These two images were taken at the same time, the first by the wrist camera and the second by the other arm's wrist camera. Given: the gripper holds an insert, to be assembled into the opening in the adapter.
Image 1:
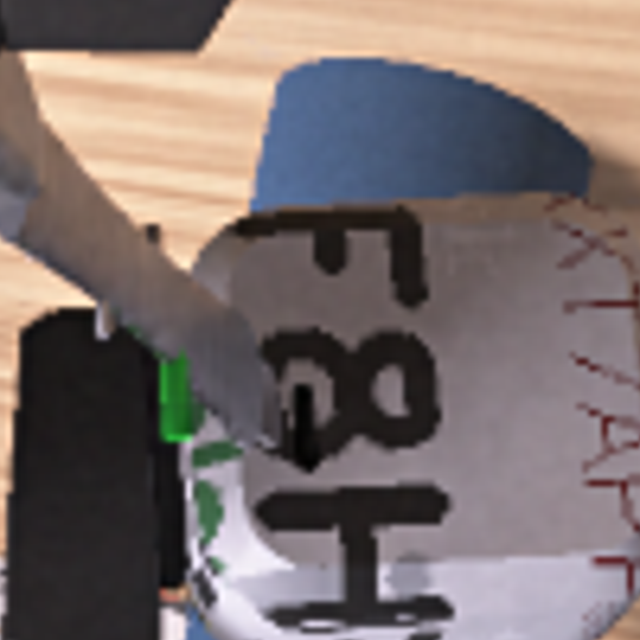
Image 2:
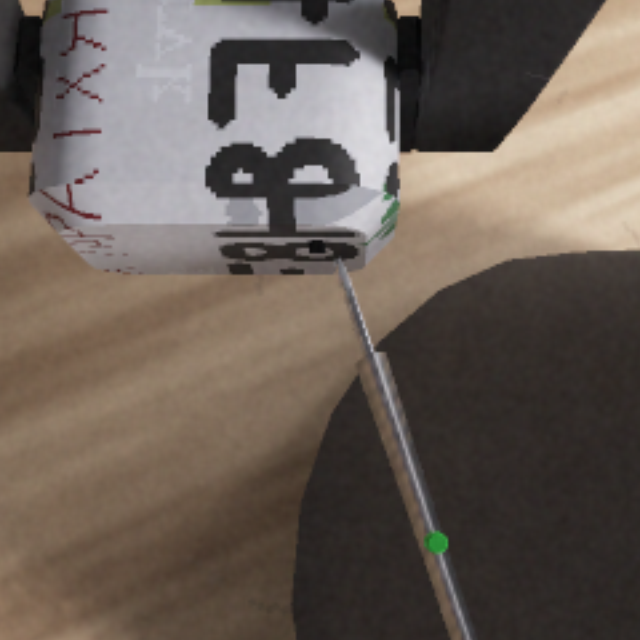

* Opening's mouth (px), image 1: (305, 427)
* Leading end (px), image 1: (277, 415)
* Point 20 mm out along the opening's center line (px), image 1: (342, 310)
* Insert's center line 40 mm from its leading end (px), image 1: (17, 168)
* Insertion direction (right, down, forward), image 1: [-0.01, 0.39, 0.92]
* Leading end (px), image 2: (337, 262)
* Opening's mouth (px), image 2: (317, 247)
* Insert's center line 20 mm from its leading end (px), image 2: (435, 553)
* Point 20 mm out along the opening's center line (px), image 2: (315, 554)
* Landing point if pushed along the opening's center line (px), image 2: (338, 248)
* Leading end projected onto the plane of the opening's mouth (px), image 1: (275, 420)
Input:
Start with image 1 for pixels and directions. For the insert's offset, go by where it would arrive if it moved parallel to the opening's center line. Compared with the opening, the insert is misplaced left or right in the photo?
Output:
Left
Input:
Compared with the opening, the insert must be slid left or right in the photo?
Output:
Right
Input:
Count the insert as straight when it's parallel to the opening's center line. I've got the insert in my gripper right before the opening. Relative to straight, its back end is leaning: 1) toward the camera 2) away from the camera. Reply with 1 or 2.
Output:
1
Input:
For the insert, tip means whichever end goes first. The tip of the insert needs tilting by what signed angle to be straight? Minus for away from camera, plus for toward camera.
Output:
+6.6°
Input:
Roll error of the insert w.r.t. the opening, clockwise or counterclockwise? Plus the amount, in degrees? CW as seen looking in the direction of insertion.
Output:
Clockwise, 0.3°
